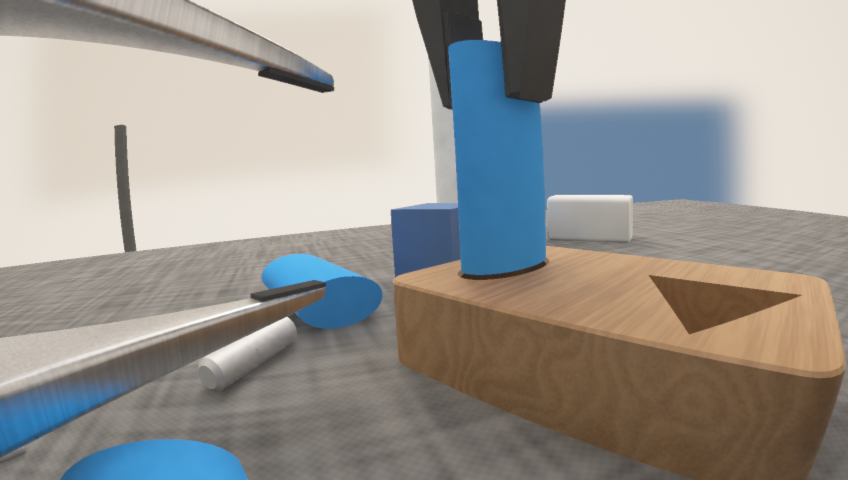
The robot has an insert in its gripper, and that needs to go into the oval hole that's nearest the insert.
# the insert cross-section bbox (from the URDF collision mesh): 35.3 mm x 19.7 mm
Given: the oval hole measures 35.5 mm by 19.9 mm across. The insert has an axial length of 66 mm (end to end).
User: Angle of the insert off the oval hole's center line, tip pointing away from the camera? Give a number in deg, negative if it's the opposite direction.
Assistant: 0

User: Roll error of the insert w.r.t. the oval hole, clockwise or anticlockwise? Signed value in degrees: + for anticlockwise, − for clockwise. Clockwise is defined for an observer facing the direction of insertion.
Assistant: 0
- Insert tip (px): (506, 262)
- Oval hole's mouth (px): (505, 266)
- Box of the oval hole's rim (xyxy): [460, 256, 546, 278]
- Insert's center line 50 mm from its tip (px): (498, 101)
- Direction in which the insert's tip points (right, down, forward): [0.06, 0.99, 0.15]
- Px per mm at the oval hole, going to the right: 3.2
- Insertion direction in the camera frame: [0.06, 0.99, 0.16]
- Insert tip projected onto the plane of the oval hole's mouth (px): (506, 266)
